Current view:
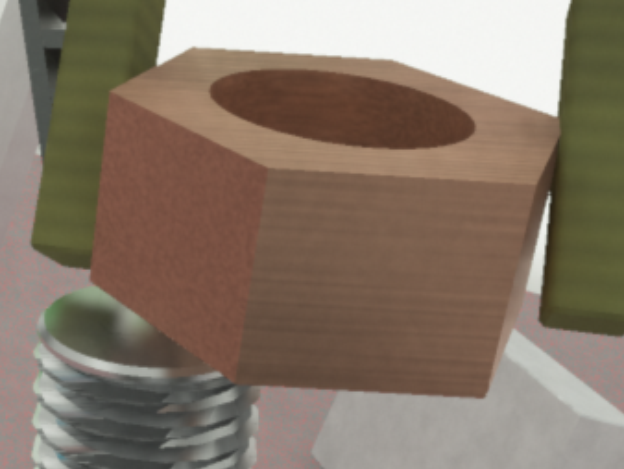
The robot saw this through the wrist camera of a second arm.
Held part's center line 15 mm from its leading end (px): [330, 158]
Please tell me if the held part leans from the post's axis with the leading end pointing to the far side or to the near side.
Far side
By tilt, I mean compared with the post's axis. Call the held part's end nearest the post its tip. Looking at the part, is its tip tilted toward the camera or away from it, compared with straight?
away
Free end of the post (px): [148, 321]
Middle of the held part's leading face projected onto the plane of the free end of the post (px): [303, 327]
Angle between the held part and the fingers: 31 degrees
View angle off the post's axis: 66 degrees
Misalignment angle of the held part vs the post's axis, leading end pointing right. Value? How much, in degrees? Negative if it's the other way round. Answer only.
-4
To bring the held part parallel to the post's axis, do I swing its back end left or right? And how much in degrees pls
Left, 4 degrees
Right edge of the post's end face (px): [255, 331]
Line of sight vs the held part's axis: 66 degrees
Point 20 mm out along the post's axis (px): [157, 136]
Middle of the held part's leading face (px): [305, 296]
